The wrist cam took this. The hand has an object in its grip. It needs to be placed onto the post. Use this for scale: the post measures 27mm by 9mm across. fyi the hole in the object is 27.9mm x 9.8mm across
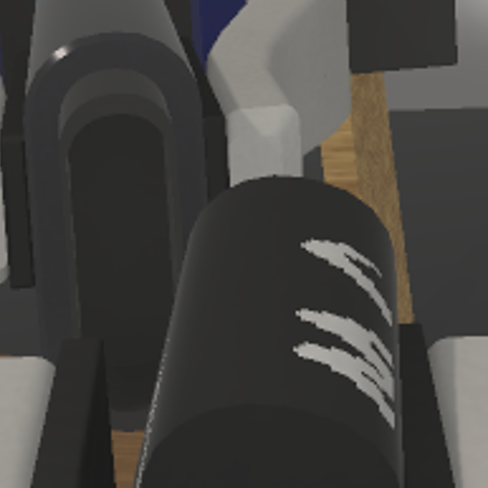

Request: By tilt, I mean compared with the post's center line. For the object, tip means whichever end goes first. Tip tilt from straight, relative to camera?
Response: 13.8° toward the camera.
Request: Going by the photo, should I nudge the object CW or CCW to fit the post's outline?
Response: Nudge it 14.8° CCW.
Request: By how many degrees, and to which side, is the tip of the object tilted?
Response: 14.7° to the right
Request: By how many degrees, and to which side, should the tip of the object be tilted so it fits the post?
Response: 14.7° to the left
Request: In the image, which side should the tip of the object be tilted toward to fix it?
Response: Left
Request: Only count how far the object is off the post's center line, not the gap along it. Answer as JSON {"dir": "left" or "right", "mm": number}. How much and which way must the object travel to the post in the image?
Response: {"dir": "left", "mm": 7.1}
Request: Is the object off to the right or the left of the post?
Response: It's off to the right.
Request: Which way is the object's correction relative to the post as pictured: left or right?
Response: Left
